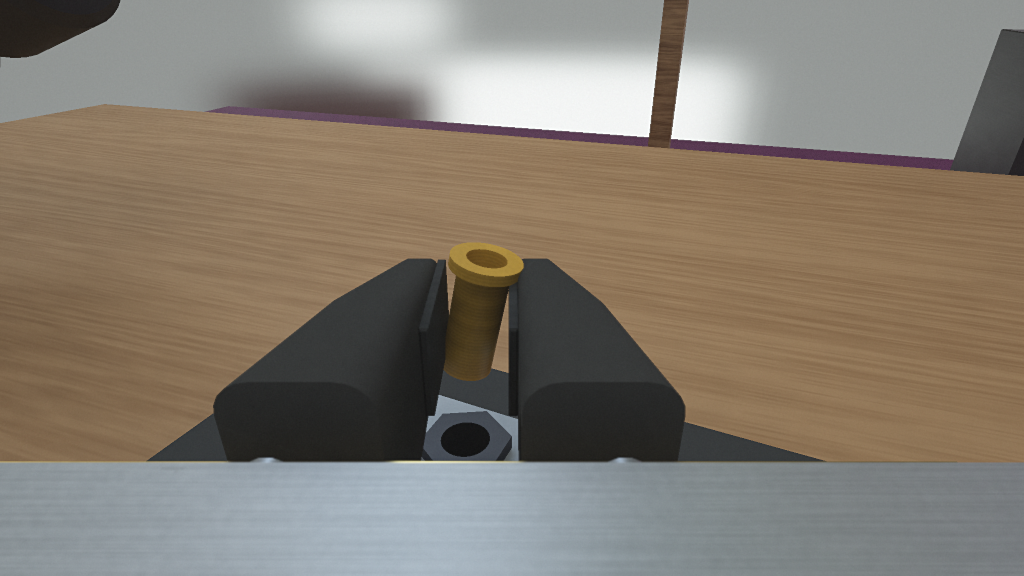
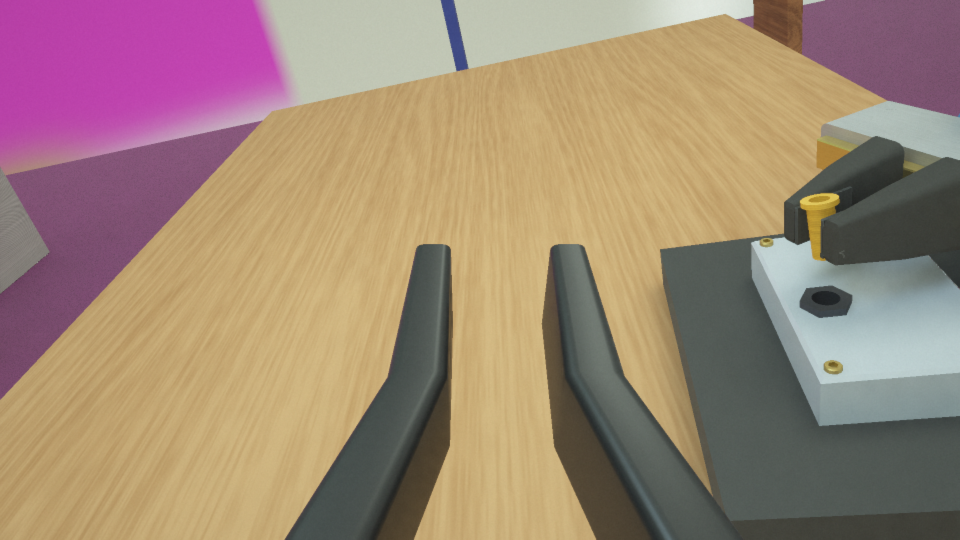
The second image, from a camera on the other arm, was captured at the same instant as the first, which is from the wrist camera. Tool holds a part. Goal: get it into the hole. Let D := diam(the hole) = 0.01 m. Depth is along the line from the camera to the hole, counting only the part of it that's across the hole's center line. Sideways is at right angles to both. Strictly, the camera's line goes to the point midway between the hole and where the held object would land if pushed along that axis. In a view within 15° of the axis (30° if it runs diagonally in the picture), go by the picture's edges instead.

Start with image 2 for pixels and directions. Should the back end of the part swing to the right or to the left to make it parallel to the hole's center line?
Right
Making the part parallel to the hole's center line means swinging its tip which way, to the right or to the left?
Left
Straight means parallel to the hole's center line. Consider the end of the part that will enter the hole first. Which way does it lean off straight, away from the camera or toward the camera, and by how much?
Toward the camera, 8°
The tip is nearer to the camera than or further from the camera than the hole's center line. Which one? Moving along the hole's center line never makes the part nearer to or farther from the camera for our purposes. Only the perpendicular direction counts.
Further
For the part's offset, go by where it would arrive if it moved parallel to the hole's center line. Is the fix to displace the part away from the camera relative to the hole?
No
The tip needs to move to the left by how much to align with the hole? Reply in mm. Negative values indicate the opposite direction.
-0.4
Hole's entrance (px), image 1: [465, 438]
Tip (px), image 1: [466, 365]
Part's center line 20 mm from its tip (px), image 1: [484, 271]
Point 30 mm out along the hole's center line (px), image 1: [459, 311]
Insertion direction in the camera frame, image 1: [0.00, 0.88, 0.47]
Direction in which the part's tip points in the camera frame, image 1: [-0.19, 0.87, 0.45]
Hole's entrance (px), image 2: [825, 298]
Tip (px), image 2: [826, 255]
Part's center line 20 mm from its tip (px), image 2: [820, 205]
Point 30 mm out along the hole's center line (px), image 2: [828, 229]
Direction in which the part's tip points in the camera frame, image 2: [0.27, 0.92, 0.29]
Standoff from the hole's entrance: 18.5 mm
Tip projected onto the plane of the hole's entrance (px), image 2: [824, 296]
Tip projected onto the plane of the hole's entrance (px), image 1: [469, 439]
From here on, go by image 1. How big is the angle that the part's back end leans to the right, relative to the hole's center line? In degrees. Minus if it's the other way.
+11
